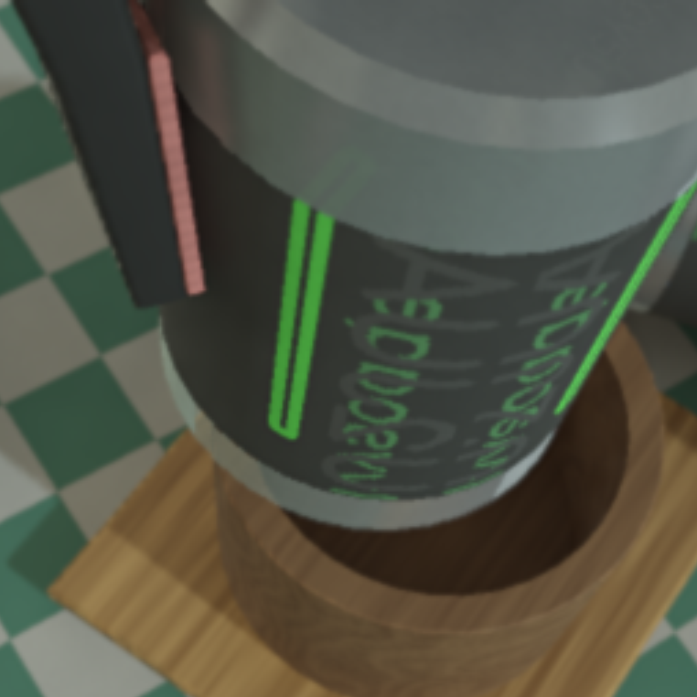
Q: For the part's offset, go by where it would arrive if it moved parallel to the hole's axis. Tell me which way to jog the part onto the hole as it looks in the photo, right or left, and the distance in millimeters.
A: Right, 11 millimeters
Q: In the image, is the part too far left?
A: Yes
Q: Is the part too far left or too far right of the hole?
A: left
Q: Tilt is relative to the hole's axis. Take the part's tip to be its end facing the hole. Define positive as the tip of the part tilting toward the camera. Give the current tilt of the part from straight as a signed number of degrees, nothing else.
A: 1.5
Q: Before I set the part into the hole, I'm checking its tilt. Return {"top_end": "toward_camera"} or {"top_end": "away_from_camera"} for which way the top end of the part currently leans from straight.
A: {"top_end": "away_from_camera"}
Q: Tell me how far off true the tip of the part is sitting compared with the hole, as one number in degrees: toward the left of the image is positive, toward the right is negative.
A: 2.3°
